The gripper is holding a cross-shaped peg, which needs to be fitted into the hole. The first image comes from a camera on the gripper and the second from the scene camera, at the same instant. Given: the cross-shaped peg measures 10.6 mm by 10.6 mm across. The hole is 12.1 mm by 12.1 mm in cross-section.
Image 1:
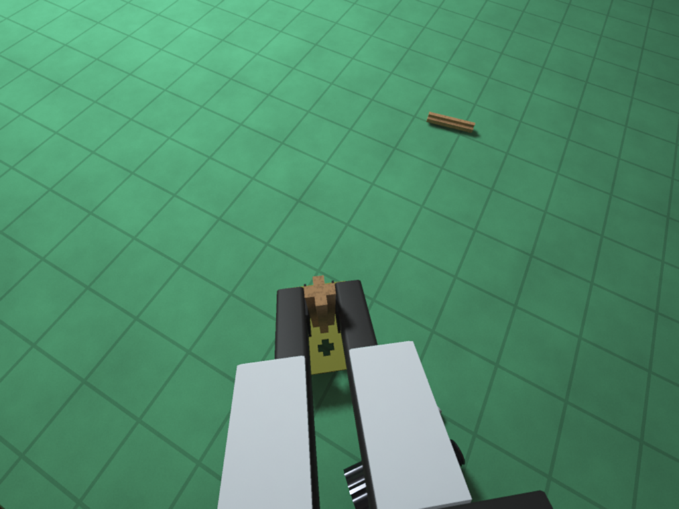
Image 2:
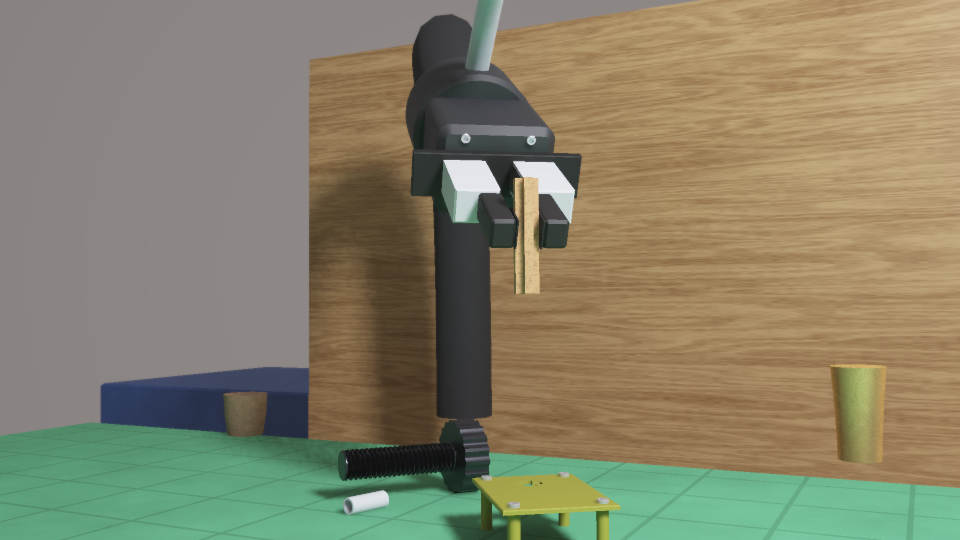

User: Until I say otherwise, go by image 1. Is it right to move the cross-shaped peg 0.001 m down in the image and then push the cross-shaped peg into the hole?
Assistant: Yes. It's already straight, so go ahead.
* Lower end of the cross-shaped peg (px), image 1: [323, 322]
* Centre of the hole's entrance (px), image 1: [326, 347]
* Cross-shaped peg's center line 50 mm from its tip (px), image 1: [319, 291]
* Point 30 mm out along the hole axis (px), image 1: [325, 340]
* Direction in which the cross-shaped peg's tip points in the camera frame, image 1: [-0.02, 0.41, 0.91]
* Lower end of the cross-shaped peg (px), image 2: [526, 293]
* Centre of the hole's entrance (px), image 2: [528, 483]
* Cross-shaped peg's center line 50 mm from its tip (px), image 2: [525, 180]
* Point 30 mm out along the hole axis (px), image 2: [527, 414]
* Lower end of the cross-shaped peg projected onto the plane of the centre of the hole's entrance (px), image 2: [528, 483]
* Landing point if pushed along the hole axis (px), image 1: [326, 346]

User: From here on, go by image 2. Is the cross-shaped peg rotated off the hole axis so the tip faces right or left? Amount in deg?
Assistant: 0°
